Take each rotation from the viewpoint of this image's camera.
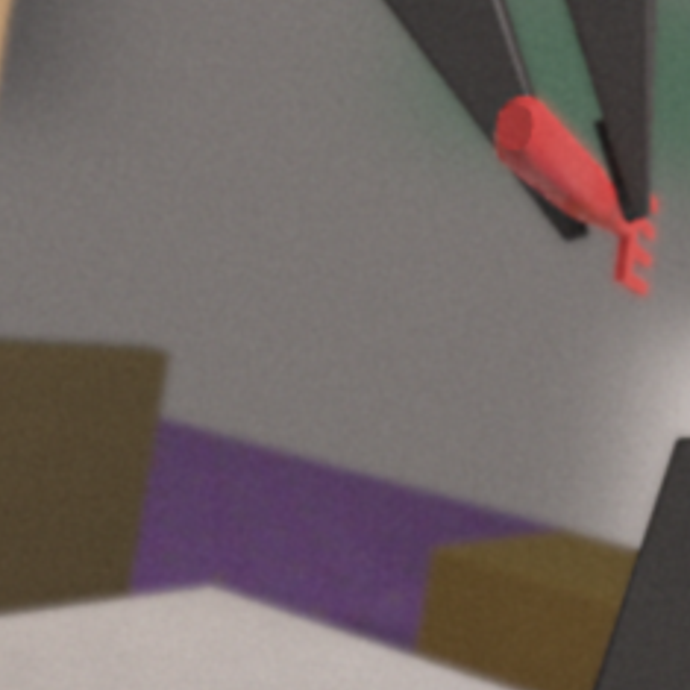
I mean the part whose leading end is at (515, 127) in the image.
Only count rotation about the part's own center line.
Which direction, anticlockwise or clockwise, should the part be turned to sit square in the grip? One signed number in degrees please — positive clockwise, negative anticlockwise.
-25
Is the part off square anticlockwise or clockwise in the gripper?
clockwise
